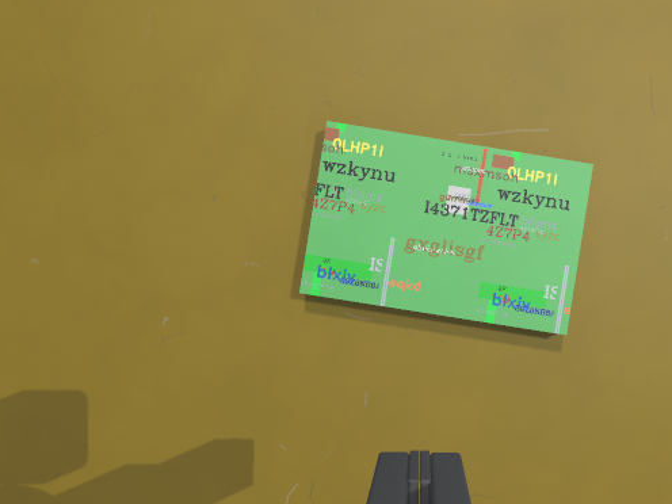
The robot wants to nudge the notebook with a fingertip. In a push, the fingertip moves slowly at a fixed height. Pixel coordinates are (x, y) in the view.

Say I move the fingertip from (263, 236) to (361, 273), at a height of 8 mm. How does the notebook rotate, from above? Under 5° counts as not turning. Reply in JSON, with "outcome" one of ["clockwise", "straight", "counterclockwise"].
{"outcome": "counterclockwise"}
